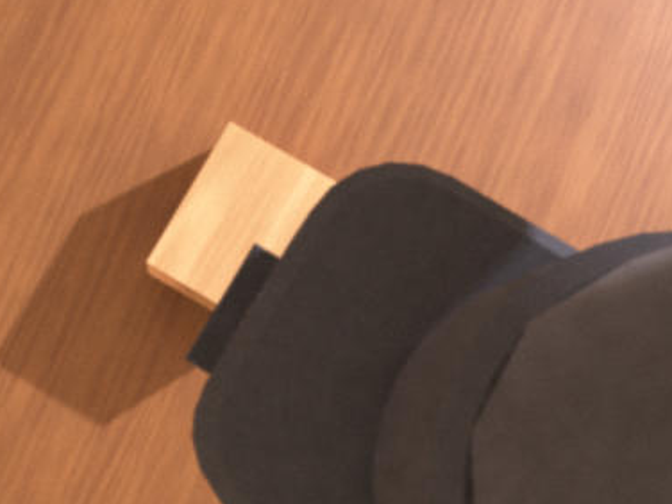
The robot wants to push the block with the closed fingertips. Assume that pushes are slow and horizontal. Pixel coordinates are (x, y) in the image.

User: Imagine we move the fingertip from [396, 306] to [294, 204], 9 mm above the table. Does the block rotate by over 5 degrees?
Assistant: Yes
